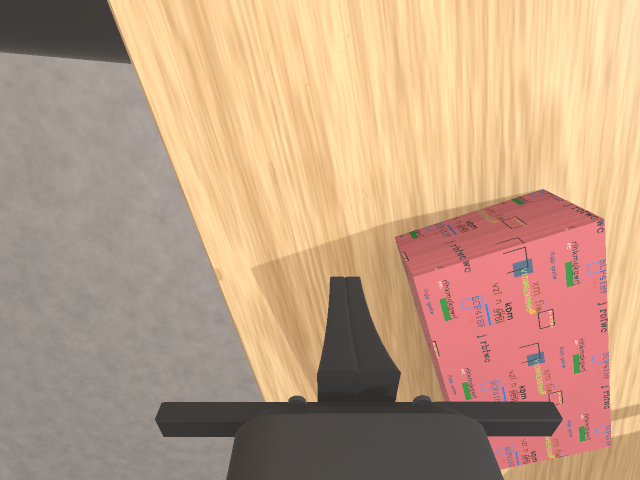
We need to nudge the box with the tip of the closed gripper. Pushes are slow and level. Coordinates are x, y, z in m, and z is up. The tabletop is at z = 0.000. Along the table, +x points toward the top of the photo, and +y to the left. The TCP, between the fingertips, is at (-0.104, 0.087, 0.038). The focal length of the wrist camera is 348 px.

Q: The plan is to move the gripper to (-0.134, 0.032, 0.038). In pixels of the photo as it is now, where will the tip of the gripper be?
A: (456, 337)

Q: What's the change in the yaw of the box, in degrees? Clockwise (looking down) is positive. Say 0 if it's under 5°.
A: 11
